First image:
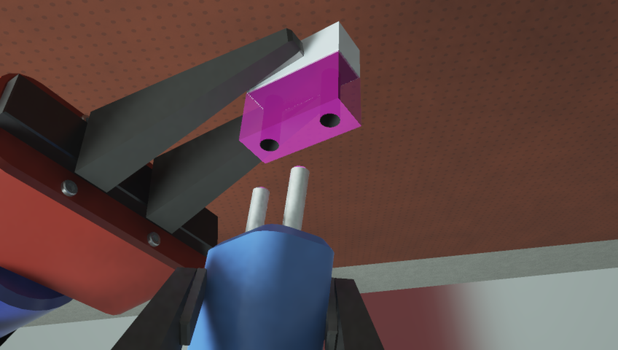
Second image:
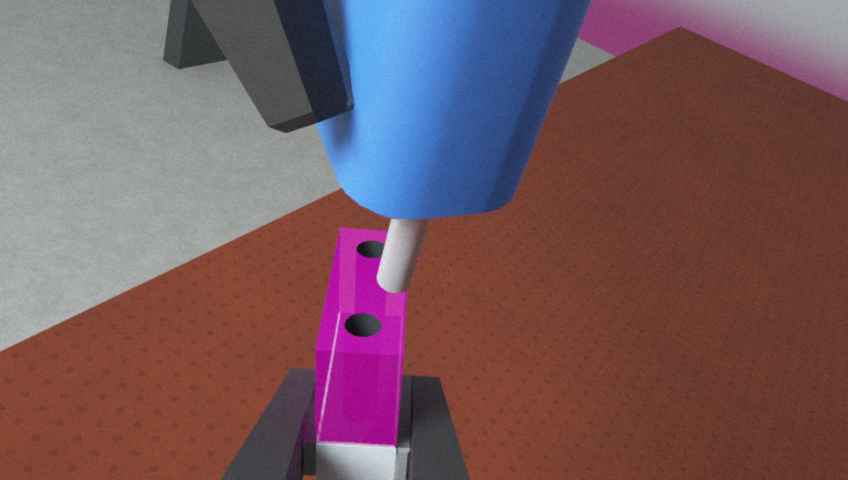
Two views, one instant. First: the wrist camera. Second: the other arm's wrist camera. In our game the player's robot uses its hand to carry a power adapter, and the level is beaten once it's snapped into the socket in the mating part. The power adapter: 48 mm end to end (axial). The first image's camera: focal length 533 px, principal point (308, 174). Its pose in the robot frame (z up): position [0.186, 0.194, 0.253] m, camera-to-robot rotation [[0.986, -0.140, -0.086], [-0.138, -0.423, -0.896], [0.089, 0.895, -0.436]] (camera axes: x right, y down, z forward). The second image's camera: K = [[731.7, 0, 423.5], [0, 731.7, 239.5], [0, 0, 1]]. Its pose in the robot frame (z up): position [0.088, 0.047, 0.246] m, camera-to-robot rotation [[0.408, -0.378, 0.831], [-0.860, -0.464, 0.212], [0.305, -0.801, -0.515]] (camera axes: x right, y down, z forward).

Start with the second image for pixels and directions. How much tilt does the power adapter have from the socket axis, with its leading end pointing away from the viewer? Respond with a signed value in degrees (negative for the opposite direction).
12
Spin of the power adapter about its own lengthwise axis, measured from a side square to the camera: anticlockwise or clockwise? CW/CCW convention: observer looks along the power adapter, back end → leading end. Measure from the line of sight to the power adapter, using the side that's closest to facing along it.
anticlockwise
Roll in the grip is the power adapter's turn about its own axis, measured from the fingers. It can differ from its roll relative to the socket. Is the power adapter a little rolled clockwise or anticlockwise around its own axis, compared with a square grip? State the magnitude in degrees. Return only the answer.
clockwise, 30°
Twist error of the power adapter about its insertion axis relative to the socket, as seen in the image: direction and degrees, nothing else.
counterclockwise 22°
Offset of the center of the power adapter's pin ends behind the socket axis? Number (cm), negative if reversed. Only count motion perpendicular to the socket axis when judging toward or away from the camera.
-0.51
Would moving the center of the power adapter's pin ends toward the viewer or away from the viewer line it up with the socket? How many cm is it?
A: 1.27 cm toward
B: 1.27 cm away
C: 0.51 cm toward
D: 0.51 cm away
D
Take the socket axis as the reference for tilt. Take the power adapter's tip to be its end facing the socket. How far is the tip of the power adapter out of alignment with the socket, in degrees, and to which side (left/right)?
7 degrees, left
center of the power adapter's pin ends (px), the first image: (280, 179)
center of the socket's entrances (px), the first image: (298, 133)
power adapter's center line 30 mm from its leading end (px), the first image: (260, 299)
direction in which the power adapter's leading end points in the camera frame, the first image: [0.13, -0.91, 0.40]
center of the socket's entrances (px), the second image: (368, 284)
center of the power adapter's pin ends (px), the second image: (371, 229)
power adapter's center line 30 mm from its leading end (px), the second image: (417, 29)
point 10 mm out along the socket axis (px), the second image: (370, 227)
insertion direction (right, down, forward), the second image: [-0.08, 0.84, 0.54]
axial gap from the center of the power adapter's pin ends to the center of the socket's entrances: 1.29 cm
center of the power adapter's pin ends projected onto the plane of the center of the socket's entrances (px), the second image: (368, 305)
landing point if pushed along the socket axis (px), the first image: (283, 140)
